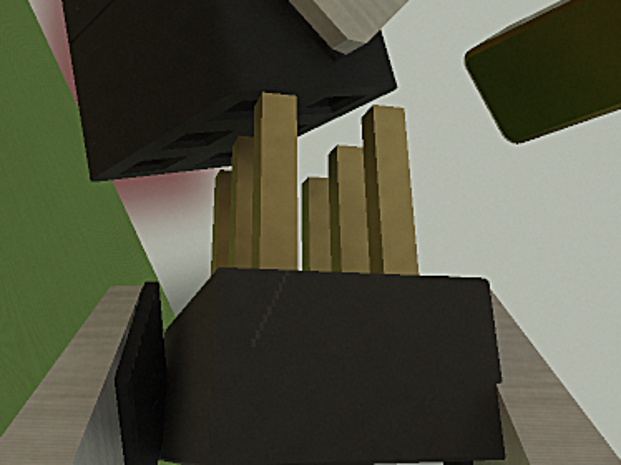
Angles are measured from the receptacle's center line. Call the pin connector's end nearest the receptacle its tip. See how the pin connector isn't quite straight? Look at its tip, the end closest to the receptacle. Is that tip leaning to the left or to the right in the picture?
Right

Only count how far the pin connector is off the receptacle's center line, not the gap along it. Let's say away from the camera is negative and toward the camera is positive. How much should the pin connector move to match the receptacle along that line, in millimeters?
-6.5 mm

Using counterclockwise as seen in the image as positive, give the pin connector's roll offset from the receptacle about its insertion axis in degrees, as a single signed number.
21

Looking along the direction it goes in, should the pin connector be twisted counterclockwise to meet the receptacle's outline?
No.

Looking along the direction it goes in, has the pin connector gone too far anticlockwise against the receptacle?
Yes

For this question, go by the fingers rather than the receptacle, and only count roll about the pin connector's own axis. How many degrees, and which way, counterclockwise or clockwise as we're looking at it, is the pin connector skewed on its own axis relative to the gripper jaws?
16 degrees clockwise

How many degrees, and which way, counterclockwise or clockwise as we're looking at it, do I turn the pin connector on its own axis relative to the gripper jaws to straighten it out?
16 degrees counterclockwise

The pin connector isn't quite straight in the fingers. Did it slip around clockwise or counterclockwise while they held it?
It slipped around clockwise, 16 degrees.

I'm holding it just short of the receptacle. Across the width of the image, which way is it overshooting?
To the right.

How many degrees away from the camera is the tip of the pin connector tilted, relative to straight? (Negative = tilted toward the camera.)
12°

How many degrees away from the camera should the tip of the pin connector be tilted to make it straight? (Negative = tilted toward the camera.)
-12°

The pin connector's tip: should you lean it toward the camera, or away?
toward
